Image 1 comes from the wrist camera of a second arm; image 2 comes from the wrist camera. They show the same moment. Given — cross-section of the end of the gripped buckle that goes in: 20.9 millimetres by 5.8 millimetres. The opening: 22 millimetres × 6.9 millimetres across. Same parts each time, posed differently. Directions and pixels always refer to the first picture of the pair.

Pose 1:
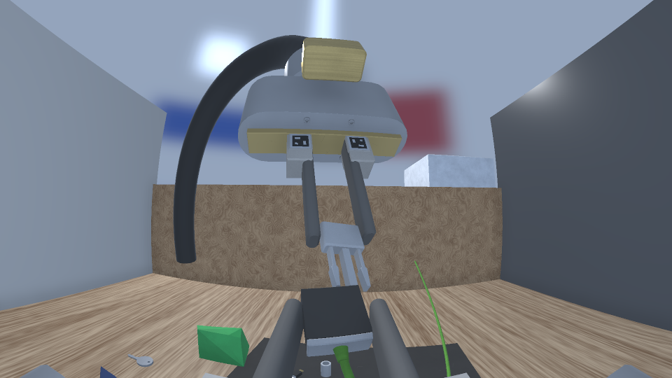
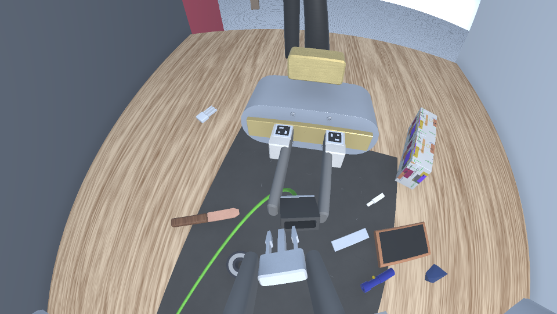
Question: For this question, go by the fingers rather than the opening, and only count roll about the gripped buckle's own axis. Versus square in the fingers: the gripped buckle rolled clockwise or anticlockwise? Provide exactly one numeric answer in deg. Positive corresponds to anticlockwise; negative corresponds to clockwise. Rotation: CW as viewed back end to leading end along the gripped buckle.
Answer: 12

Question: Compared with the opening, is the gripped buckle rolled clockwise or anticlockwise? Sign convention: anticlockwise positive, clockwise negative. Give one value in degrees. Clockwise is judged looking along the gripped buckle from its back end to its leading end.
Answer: 12

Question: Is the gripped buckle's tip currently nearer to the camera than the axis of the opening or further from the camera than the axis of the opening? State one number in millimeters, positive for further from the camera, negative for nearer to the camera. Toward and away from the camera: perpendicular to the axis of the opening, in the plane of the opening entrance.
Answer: 6

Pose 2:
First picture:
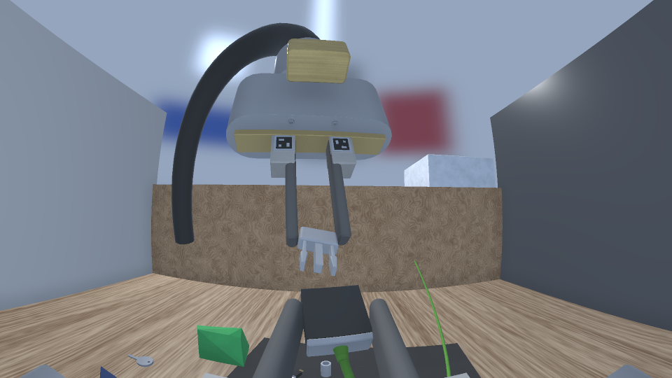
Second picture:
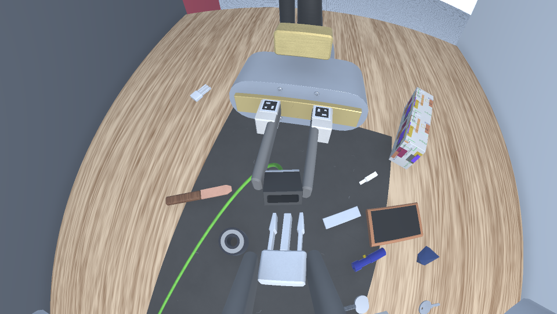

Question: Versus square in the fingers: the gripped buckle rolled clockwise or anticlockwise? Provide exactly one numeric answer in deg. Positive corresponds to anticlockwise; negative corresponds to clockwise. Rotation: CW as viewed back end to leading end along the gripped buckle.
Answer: 10

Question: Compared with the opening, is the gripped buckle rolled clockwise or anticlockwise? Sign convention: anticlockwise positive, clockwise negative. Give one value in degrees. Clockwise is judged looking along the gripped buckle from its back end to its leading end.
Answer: 9

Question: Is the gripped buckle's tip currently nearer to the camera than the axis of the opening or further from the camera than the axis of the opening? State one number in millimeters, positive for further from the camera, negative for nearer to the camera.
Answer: -1

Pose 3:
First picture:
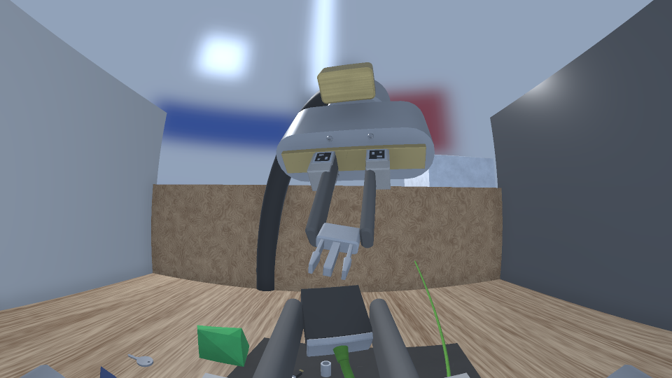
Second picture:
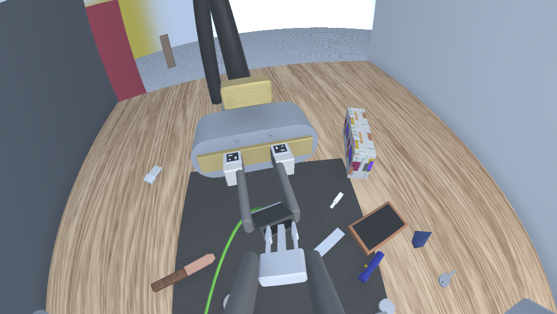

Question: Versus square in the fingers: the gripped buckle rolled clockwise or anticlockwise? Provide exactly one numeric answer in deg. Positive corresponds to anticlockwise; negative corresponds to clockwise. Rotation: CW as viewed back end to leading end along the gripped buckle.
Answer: 10

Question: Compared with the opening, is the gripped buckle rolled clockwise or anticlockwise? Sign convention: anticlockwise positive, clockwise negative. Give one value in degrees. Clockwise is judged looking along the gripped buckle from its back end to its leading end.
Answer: -1

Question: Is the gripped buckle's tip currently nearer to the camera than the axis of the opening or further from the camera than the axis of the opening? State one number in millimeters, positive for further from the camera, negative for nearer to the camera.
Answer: -5

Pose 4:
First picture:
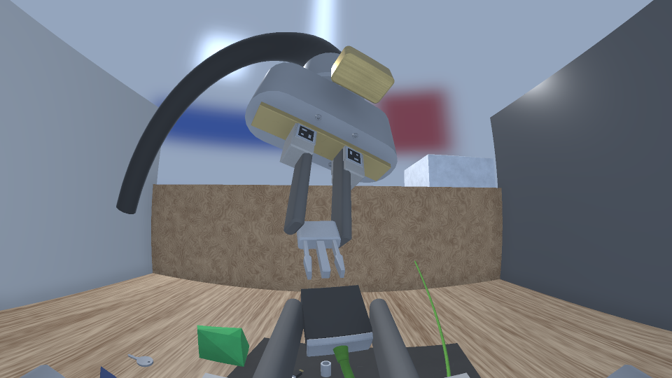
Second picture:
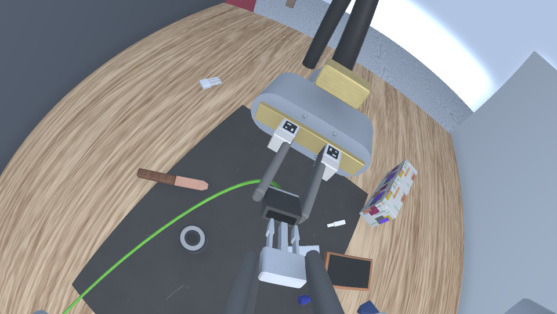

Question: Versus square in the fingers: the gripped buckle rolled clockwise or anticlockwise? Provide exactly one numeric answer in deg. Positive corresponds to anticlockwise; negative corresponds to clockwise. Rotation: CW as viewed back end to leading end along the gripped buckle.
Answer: -23

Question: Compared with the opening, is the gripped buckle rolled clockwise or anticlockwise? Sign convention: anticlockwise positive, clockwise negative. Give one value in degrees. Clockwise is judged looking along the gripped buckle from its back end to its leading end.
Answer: 1

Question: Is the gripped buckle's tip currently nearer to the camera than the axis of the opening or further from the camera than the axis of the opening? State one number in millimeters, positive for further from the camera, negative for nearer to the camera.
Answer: -2

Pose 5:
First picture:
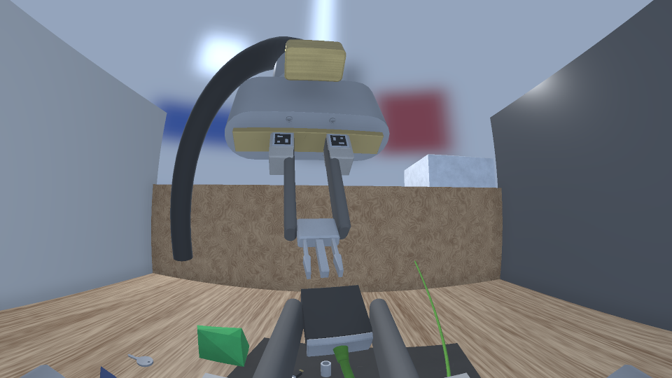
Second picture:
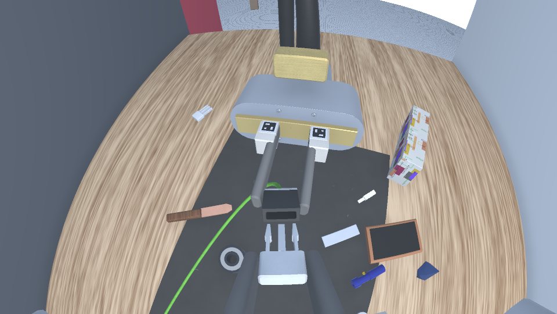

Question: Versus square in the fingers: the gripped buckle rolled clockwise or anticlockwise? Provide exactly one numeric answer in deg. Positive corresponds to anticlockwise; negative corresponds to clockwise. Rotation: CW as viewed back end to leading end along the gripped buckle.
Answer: 0

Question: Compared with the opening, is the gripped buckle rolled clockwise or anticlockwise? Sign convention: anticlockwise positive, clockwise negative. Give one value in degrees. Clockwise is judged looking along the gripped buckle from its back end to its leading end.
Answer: 0

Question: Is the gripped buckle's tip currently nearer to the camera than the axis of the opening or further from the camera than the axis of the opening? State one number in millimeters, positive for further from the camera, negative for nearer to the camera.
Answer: 0

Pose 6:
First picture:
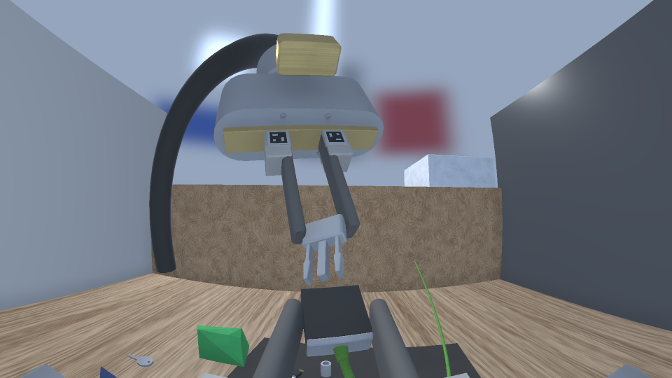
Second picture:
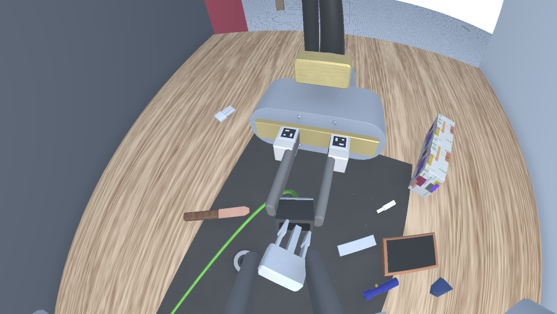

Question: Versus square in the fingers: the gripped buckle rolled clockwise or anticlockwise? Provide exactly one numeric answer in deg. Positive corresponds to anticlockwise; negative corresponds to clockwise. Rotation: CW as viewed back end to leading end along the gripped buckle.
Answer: -26

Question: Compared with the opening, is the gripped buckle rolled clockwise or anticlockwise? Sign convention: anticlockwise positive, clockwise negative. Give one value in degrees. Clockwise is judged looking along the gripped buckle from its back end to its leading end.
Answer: -26

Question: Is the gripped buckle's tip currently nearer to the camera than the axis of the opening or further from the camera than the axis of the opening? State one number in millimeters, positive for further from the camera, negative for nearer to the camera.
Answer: -5
